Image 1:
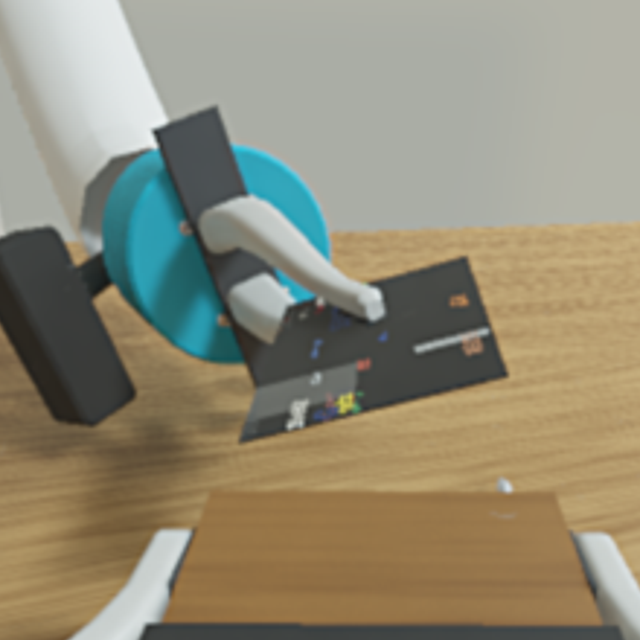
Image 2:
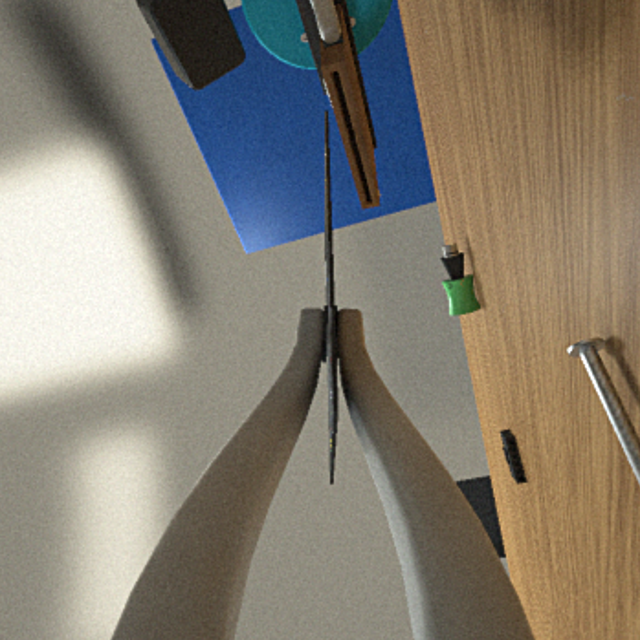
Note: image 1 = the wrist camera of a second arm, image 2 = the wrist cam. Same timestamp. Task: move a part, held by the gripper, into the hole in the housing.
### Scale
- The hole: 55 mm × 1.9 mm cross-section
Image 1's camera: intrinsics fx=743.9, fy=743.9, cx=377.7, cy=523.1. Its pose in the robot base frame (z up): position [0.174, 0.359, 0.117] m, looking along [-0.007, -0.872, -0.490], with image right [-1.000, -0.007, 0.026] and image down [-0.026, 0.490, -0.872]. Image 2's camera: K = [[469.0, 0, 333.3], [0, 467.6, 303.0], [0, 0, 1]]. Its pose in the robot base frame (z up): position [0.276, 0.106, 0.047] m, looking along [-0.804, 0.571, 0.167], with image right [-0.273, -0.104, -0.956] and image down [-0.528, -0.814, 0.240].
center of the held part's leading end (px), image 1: (370, 410)
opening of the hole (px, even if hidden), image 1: (382, 508)
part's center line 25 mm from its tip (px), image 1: (372, 361)
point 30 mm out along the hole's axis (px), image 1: (383, 431)
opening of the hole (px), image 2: (354, 146)
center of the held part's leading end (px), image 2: (326, 185)
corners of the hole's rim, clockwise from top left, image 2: (332, 74), (338, 73), (372, 201), (367, 202)
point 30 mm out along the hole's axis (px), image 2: (359, 209)
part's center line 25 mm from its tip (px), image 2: (327, 244)
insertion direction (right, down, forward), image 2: [-0.03, -0.83, 0.56]
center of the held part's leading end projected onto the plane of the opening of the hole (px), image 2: (325, 147)
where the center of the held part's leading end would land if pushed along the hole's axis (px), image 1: (367, 459)

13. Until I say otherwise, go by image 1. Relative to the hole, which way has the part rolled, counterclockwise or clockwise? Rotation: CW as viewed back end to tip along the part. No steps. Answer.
clockwise

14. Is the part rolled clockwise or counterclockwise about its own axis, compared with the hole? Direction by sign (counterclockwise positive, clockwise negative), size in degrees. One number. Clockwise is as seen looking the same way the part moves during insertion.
-16

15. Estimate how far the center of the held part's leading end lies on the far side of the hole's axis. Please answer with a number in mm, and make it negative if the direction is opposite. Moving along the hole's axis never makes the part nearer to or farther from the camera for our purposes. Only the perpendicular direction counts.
-10

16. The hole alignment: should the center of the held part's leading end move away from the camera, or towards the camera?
away

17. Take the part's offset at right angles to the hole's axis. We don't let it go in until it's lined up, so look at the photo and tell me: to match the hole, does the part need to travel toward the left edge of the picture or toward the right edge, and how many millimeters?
Toward the right edge, 3 mm

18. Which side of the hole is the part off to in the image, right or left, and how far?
Left, 3 mm
